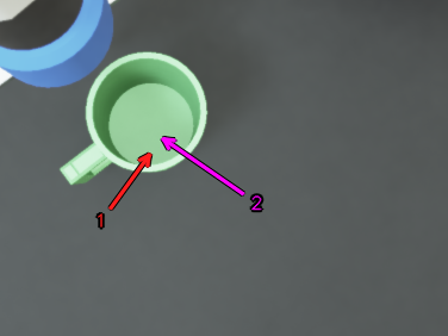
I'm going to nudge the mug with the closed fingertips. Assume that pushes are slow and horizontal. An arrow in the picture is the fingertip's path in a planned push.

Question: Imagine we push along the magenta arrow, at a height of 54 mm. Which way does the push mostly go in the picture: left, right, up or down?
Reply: left

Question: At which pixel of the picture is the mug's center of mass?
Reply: [142, 125]

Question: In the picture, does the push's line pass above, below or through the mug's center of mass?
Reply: Through it

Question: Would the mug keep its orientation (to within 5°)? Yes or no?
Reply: Yes
